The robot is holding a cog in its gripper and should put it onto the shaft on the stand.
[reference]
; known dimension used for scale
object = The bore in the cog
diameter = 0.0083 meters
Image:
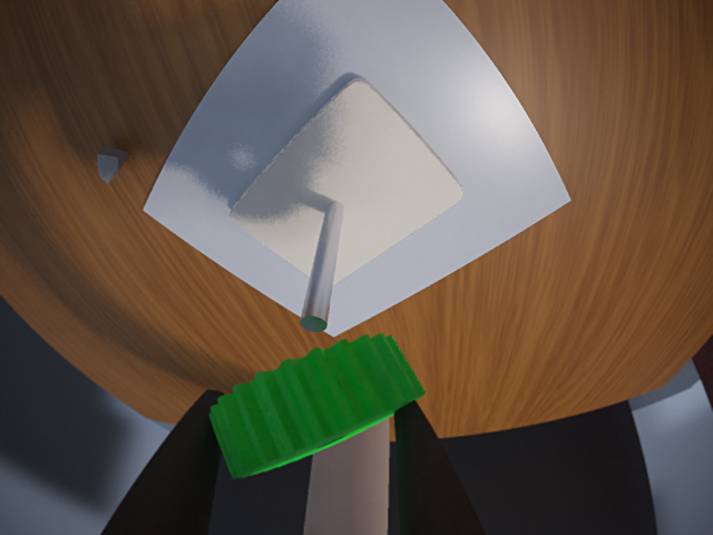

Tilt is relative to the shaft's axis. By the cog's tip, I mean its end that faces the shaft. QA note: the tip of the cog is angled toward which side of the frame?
Left
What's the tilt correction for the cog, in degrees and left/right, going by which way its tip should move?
32° right
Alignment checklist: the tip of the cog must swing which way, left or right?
right
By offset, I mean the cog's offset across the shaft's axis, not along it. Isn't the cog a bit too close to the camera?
Yes
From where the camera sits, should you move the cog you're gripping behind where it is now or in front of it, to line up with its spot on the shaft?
Behind
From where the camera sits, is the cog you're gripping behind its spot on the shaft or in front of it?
In front
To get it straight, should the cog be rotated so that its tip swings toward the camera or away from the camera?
Away from the camera
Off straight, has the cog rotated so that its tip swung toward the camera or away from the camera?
Toward the camera
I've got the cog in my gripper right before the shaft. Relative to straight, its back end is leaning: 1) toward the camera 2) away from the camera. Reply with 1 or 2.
2
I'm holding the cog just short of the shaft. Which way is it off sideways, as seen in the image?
Right.
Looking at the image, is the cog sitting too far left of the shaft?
No
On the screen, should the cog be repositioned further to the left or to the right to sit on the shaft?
It should be repositioned further to the left.
